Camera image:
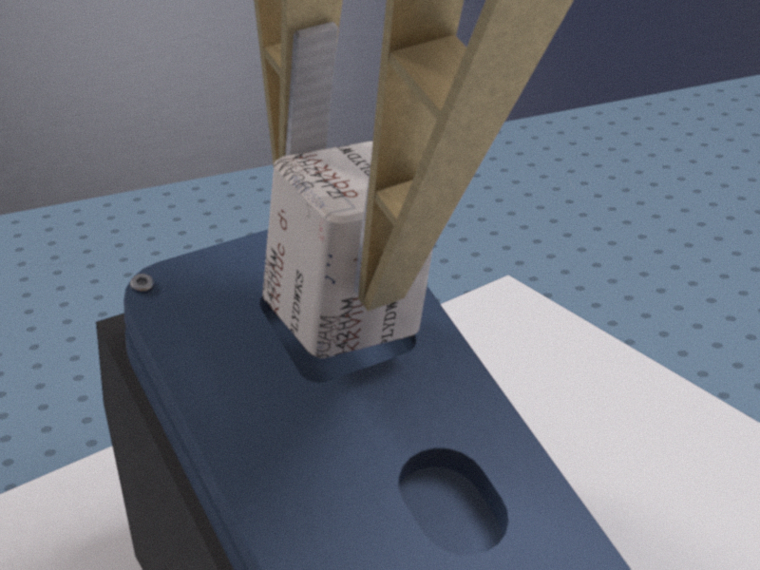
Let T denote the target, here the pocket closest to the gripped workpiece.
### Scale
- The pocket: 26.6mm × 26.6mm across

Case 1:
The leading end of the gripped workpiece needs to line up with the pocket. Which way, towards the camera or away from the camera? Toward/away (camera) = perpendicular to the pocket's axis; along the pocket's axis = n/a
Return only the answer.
away
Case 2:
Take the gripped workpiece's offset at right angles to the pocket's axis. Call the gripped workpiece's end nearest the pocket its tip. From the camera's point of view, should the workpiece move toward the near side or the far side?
Toward the far side.
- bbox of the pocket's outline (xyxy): [253, 260, 423, 387]
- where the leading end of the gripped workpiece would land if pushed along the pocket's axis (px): (335, 347)
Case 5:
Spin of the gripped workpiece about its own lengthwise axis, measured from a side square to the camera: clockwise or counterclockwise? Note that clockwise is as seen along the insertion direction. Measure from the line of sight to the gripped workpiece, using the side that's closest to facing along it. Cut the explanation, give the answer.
counterclockwise
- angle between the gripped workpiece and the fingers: 14 deg
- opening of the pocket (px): (337, 321)
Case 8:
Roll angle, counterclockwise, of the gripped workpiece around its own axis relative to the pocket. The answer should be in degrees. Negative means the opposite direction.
1
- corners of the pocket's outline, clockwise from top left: (253, 295), (364, 260), (423, 346), (308, 387)
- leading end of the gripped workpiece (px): (339, 314)
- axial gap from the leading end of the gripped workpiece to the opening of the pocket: 10 mm
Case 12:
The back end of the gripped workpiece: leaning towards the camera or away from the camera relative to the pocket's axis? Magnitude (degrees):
14 deg away
